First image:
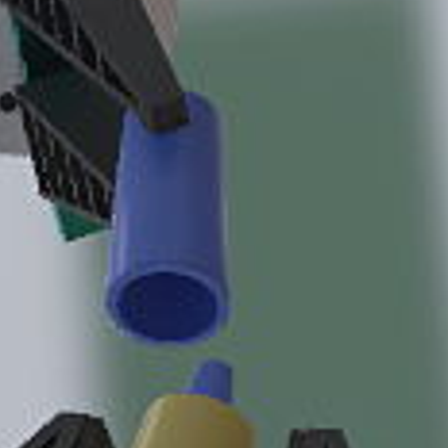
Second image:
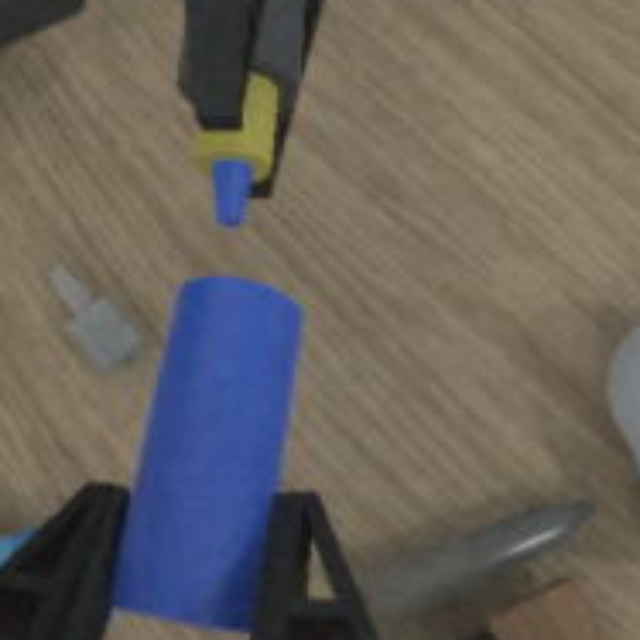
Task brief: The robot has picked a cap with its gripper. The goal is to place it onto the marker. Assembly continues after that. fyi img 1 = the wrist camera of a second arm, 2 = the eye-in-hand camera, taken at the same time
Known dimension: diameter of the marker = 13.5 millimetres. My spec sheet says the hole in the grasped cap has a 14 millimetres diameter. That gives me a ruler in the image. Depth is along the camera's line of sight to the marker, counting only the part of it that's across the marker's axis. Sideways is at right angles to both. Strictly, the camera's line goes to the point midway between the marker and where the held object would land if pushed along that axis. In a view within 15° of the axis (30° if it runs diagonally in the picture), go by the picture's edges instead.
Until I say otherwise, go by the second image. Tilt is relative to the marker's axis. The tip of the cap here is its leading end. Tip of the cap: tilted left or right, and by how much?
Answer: Right by 9°

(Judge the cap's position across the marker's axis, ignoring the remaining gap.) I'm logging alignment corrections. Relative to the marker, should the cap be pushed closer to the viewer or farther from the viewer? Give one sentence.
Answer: It should be pushed farther from the viewer.

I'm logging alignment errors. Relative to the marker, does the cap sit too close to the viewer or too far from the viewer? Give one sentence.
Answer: It sits too close to the viewer.

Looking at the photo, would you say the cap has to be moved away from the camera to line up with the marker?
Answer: Yes

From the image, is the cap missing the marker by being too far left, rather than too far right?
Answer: No

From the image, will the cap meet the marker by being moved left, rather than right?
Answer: Yes

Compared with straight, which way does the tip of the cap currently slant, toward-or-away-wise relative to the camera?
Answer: Away from the camera
